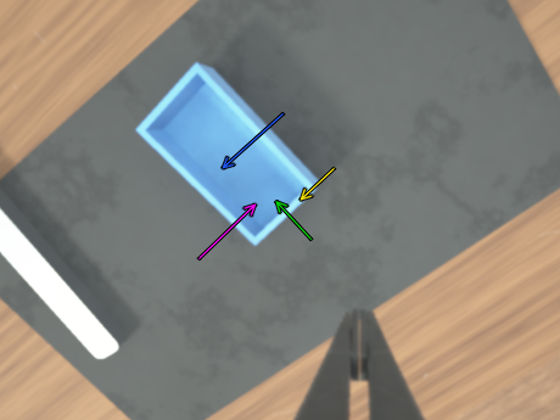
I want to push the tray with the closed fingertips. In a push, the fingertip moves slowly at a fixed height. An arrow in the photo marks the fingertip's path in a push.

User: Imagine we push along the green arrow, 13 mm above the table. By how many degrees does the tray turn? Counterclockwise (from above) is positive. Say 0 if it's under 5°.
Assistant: 0
